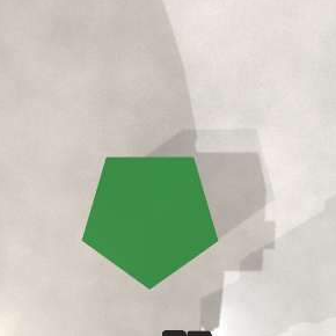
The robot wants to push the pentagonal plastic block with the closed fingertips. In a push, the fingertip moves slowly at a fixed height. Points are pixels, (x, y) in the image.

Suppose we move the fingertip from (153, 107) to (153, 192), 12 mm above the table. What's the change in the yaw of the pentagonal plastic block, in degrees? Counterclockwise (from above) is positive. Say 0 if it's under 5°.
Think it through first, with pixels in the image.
In the image, it goes mostly down.
The center of mass is at (151, 219).
The push's line passes through the center of mass.
Pushing down, through the center of mass, slides it with almost no turn.
Answer: 0
